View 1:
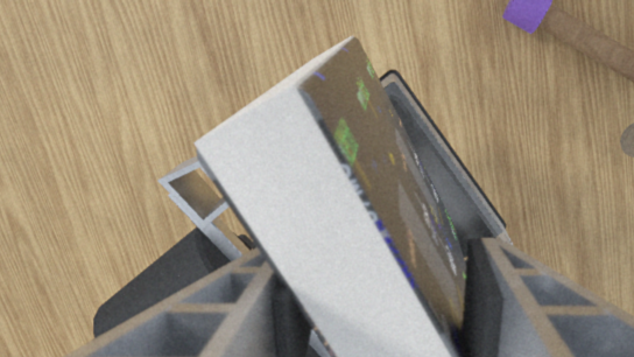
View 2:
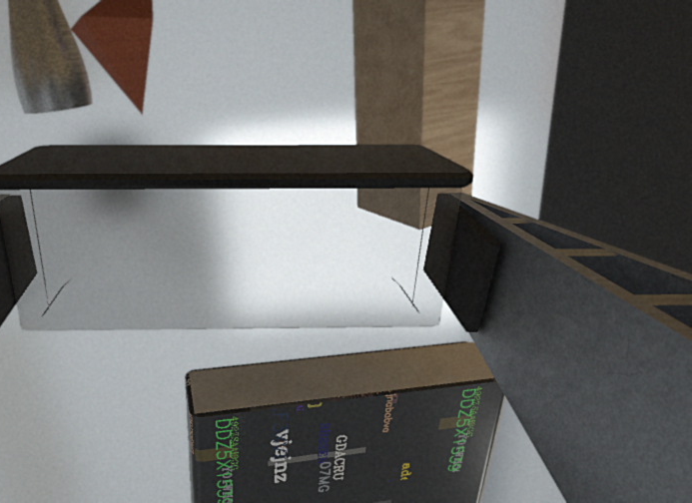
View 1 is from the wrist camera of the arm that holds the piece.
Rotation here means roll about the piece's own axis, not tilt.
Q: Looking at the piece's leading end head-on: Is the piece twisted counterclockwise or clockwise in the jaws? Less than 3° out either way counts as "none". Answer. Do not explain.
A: Clockwise
